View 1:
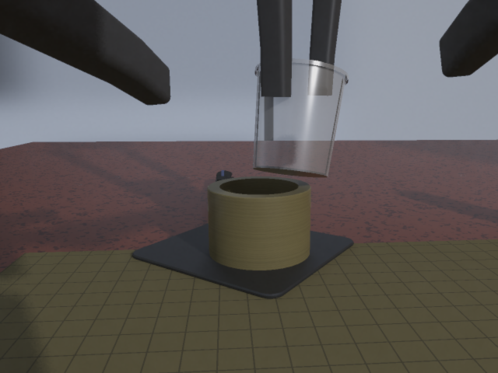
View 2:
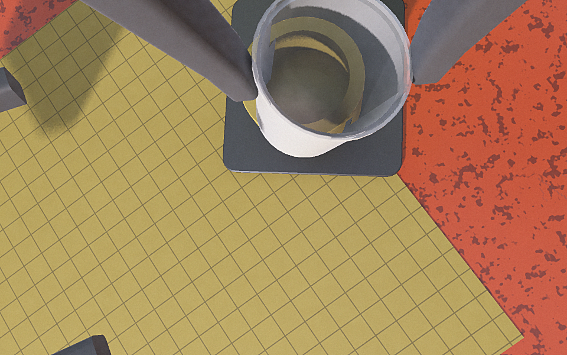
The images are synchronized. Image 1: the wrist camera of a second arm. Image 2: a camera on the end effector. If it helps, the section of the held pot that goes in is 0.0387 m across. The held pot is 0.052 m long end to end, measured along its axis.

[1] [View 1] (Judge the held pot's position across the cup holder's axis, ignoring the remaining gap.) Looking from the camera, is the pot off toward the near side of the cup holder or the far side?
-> Near side
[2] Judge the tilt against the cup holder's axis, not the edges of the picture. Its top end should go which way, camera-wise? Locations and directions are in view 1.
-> Toward the camera.
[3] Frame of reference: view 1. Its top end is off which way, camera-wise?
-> Away from the camera.
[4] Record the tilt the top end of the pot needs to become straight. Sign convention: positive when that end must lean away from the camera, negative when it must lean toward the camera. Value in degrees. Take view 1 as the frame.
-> -14°
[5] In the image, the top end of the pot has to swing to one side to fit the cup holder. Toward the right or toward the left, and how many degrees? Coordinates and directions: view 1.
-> Toward the left, 7°
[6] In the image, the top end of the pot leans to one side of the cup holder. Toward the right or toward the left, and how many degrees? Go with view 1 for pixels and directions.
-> Toward the right, 7°
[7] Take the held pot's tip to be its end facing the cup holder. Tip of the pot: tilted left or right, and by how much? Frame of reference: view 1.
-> Left by 7°
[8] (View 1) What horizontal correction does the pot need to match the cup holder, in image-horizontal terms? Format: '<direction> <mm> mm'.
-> left 16.2 mm
